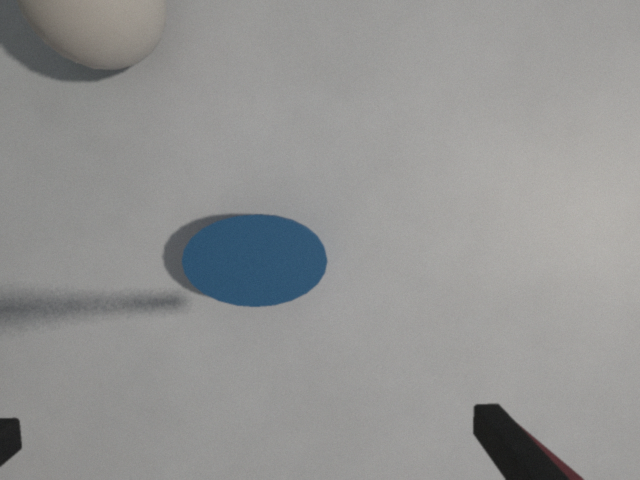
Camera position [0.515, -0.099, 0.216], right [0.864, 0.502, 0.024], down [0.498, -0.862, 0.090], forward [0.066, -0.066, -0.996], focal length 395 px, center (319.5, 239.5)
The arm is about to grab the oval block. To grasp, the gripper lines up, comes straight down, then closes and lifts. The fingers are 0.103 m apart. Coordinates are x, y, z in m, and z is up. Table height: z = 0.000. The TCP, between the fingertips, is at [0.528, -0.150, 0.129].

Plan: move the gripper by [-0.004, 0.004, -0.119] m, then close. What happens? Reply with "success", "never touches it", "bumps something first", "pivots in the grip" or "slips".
slips

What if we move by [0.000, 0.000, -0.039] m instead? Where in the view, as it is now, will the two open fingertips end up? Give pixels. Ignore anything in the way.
[110, 363] and [423, 354]
